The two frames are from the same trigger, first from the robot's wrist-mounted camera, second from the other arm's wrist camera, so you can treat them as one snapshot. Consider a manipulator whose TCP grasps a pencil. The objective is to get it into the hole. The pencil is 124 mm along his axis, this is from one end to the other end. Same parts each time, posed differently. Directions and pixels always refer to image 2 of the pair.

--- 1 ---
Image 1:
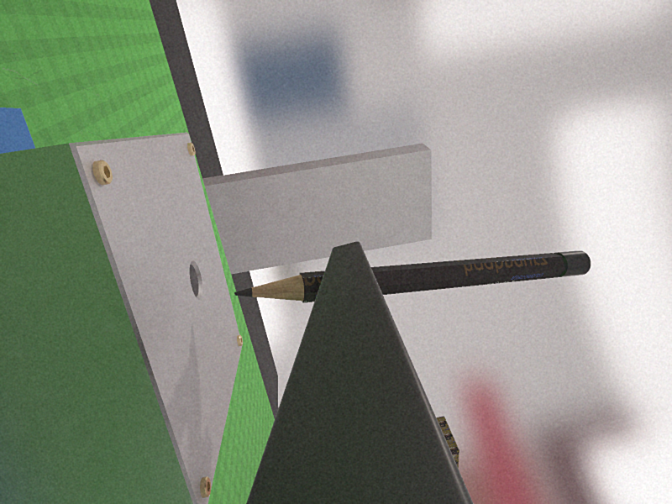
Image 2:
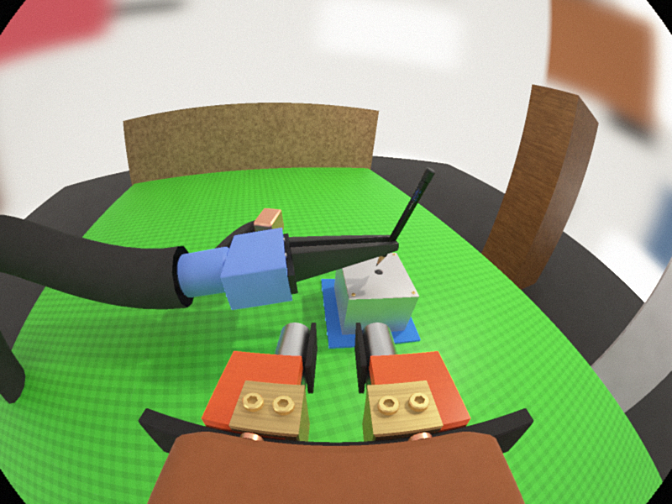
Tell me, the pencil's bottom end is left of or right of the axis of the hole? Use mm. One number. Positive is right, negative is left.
-4.3
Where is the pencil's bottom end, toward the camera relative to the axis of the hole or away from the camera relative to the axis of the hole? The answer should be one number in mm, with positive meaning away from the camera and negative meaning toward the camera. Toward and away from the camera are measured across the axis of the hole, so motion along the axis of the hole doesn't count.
-5.9
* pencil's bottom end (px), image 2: (376, 266)

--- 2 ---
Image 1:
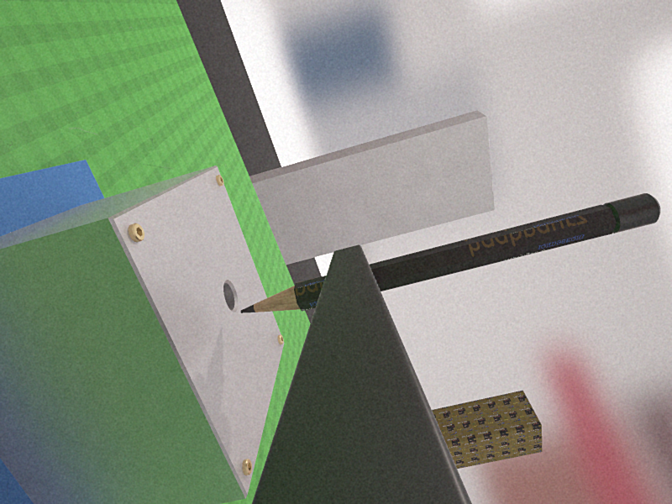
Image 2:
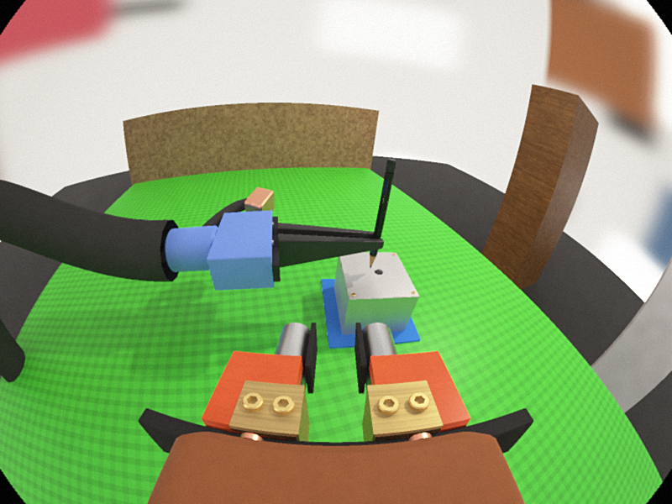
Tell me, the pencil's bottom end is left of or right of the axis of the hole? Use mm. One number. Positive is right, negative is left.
-10.5
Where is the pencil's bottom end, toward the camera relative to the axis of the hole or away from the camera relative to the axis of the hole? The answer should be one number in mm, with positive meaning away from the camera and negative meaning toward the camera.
-5.8
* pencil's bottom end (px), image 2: (370, 268)

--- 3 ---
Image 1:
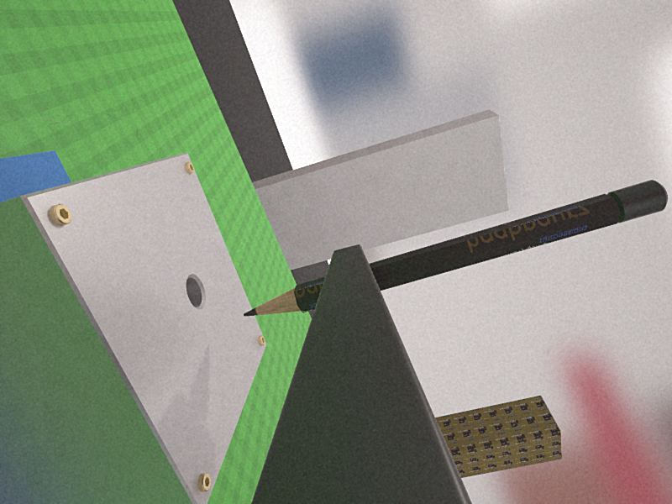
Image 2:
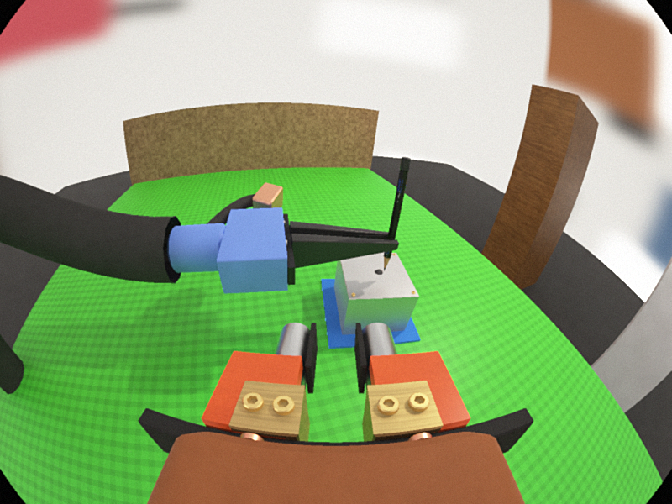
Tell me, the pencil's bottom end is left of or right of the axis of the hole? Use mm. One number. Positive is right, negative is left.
5.6
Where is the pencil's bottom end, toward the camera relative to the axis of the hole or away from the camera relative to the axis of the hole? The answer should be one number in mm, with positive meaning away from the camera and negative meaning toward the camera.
-10.8
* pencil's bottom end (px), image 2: (384, 270)
